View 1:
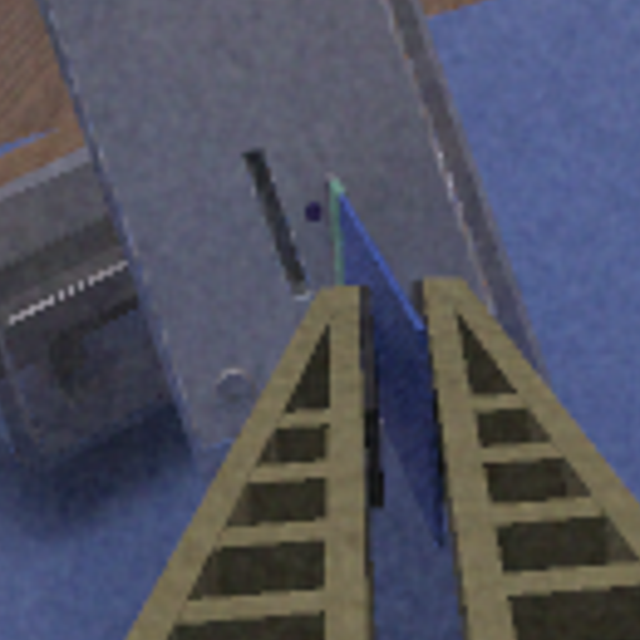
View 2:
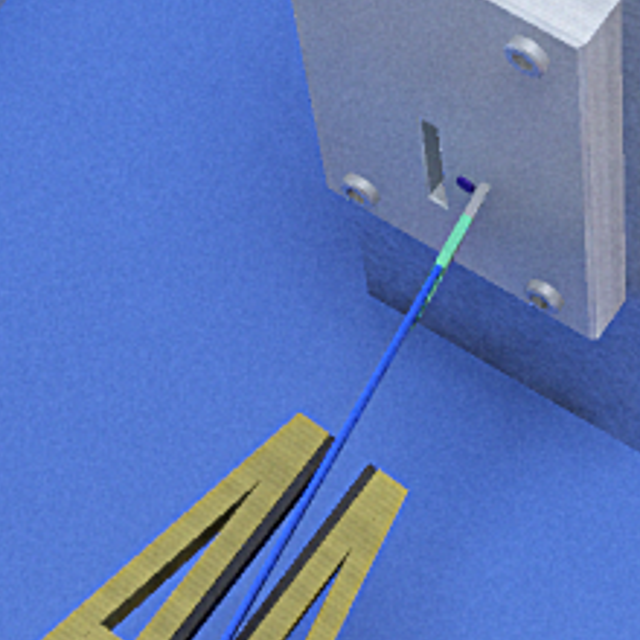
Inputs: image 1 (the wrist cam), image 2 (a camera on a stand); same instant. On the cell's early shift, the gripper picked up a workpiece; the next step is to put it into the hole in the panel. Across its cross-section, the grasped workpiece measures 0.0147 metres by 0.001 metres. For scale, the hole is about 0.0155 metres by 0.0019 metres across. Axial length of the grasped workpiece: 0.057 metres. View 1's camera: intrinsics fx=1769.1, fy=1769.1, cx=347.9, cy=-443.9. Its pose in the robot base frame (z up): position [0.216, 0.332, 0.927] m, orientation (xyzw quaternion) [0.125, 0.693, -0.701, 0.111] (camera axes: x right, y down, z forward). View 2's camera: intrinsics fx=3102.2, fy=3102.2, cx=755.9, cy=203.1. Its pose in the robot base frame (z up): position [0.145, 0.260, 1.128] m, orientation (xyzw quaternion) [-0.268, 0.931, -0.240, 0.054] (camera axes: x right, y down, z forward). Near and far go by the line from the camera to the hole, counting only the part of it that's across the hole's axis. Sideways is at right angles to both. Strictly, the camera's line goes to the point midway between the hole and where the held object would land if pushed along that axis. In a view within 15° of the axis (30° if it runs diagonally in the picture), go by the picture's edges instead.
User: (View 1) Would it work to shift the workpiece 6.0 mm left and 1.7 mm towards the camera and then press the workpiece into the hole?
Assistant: Not yet. Swing the workpiece's back end 6 degrees left and 8 degrees away from the camera, pivoting on its tip. Roll it 15 degrees counterclockwise, as seen from its back end. Then make that move, and slide it straight in.
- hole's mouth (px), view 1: [276, 224]
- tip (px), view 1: [335, 247]
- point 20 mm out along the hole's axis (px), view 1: [271, 304]
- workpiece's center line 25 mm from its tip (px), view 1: [369, 314]
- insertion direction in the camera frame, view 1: [-0.02, 0.01, 1.00]
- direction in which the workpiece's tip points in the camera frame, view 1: [-0.13, 0.14, 0.98]
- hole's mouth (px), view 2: [431, 163]
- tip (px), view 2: [469, 216]
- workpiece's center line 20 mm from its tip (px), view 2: [375, 379]
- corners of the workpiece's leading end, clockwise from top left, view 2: [481, 181], [490, 186], [457, 251], [448, 246]
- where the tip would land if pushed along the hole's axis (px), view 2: [477, 206]
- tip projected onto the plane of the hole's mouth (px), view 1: [334, 242]
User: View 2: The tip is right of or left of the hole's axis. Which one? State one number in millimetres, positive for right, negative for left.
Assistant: +6.0
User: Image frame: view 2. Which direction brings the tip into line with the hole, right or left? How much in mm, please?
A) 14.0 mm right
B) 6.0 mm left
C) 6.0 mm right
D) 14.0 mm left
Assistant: B
